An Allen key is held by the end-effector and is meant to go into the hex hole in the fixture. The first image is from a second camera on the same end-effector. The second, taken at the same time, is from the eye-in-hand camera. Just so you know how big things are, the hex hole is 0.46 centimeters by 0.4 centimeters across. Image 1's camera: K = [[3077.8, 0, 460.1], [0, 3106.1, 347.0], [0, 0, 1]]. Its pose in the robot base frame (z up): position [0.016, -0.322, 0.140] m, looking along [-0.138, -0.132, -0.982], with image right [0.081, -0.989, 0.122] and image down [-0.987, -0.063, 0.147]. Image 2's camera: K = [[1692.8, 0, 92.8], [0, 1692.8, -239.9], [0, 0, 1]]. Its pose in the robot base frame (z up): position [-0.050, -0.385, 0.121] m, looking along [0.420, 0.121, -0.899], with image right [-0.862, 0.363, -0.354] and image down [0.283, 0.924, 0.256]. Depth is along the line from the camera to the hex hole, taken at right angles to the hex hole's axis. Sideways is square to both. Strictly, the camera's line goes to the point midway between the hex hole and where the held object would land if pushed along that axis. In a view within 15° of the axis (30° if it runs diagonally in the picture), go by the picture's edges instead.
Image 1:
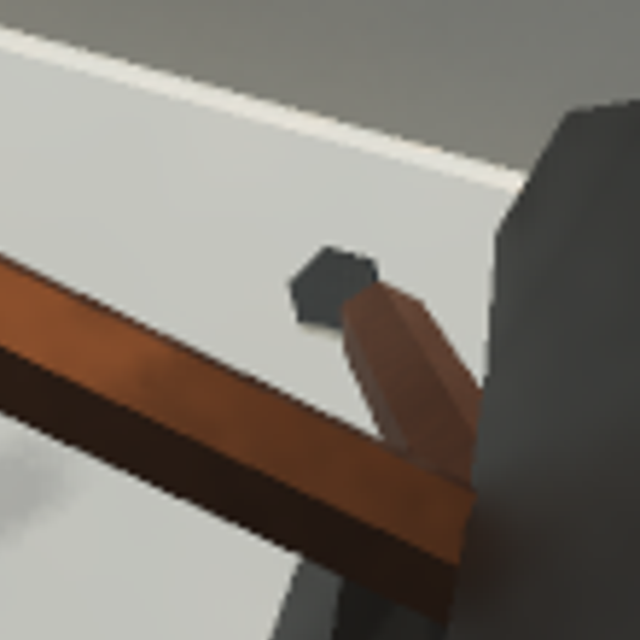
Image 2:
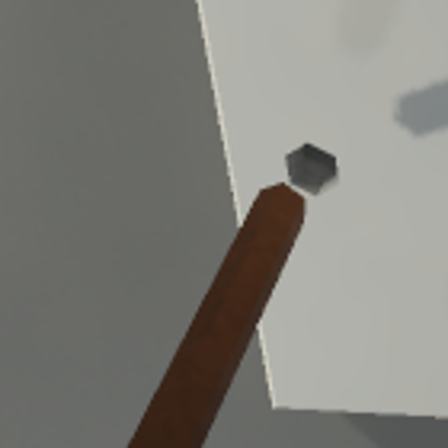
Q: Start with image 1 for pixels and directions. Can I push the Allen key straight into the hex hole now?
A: Not yet. Twist the Allen key 11° counterclockwise, as seen from its rear end. Move the Allen key 1 mm left. Then guide it straight in.
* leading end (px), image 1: (381, 325)
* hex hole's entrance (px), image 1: (337, 295)
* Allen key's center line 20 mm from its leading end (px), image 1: (425, 403)
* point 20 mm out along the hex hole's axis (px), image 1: (381, 365)
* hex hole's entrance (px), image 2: (312, 169)
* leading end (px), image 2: (283, 204)
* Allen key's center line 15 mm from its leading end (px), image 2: (225, 322)
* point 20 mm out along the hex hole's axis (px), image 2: (240, 312)
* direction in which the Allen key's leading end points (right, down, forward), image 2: [0.35, -0.28, 0.90]
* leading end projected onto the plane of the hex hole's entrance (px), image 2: (308, 154)
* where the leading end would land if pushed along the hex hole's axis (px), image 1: (365, 300)
